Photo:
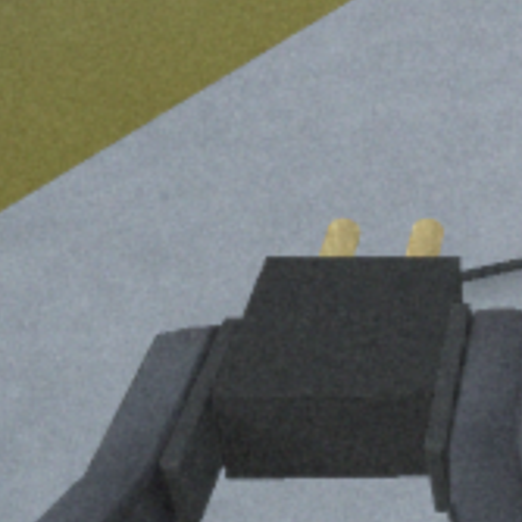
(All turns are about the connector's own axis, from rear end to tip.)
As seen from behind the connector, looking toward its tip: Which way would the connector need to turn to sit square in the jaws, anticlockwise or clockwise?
Anticlockwise
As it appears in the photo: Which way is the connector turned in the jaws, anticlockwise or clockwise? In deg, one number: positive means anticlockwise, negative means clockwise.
-4
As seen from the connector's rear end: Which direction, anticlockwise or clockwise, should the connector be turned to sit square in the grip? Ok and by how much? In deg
4 degrees anticlockwise
